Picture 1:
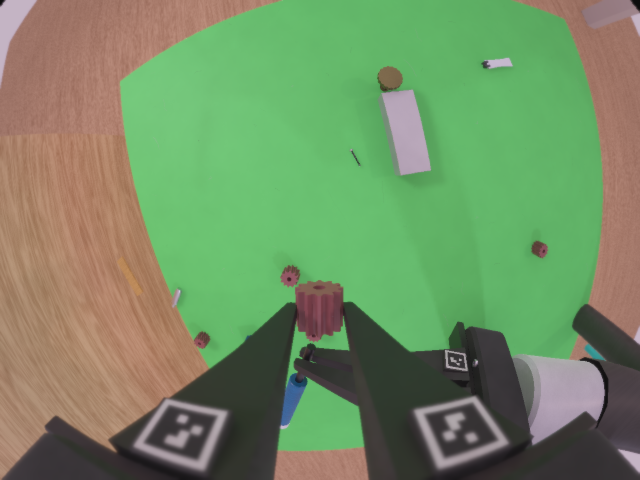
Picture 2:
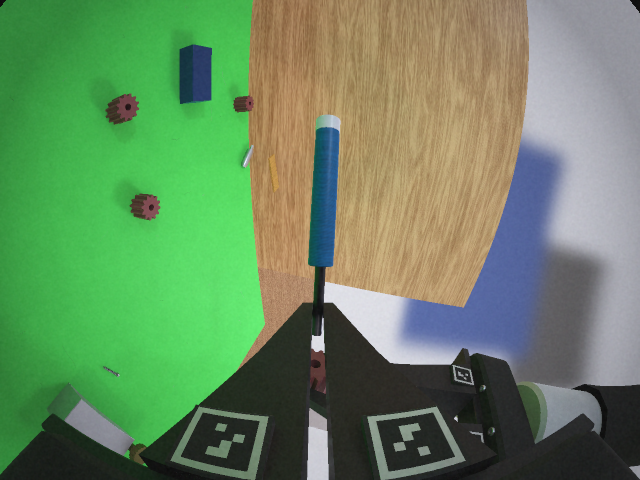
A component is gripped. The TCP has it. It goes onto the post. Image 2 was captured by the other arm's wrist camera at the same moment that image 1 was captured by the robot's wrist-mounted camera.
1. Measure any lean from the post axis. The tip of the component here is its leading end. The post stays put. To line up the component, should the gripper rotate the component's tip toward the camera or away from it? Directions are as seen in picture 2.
Rotate the tip 19° away from the camera.
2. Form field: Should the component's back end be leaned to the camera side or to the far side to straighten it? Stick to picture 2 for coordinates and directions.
The back end should be leaned 19° to the camera side.
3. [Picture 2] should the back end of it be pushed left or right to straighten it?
right
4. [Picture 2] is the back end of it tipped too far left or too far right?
left
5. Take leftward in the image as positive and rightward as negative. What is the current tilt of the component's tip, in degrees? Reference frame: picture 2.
-10°
